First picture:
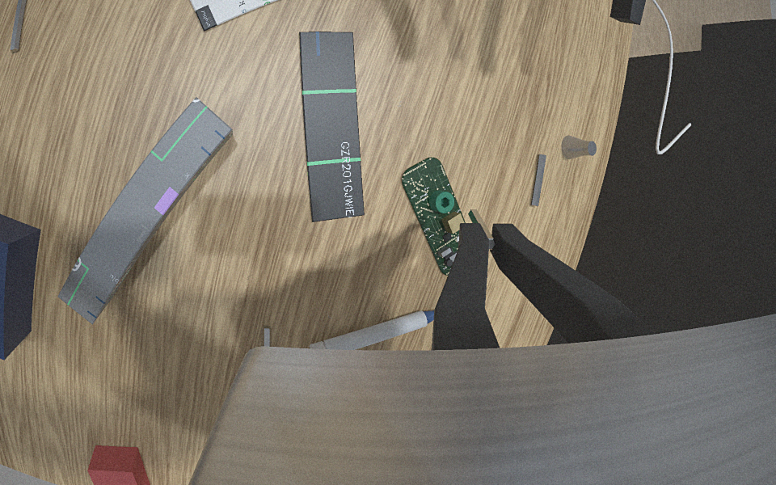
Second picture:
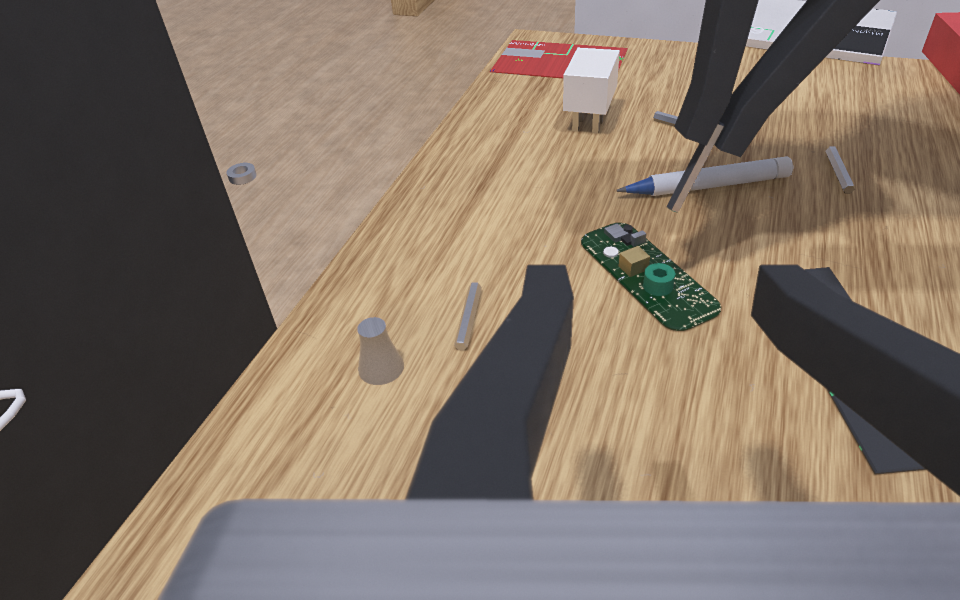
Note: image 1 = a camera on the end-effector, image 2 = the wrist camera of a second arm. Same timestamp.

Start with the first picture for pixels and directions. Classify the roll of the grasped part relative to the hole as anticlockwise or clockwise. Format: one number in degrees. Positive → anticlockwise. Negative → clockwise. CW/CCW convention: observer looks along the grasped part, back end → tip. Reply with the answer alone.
-24
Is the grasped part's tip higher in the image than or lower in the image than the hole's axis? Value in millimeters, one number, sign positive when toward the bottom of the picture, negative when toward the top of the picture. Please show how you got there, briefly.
Tip at (473, 213), hole at (445, 202)
Gap along the axis ≈ 31.5 mm
Pushed straight in, it lands at (442, 206)
Its miss has a component of 3.9 px toward the bottom of the picture
Scale that way ≈ 1.7 px/mm
Offset = 3.9 / 1.7 = 2.3 mm
Answer: 2.3
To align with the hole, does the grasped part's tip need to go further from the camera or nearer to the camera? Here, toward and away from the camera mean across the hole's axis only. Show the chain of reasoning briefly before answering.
The first picture: tip at (473, 213), hole at (445, 202)
The second picture: tip at (672, 209), hole at (660, 272)
Let g be the gap along the axis, d the offset away from the first picture's camera, and s the offset downward in the first picture
s ≈ 2.3 mm
In the first picture it looks 15.4 mm out along the axis: 0.53 g + 0.85 d - 0.01 s = 15.4
In the second picture it looks 25.7 mm out along the axis: 0.77 g - 0.02 d + 0.64 s = 25.7
Solving: g = 31.4 mm, d = -1.5 mm
Answer: further
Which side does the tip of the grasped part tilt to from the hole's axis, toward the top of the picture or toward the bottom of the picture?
up
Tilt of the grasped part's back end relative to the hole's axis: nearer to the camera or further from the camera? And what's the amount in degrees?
nearer, 20°
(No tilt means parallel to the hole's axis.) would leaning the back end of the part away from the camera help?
yes
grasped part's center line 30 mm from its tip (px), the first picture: (485, 237)
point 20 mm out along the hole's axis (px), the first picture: (464, 207)
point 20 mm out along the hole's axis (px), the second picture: (665, 235)
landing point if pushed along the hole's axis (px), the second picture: (663, 269)
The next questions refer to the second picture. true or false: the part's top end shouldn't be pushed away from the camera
true
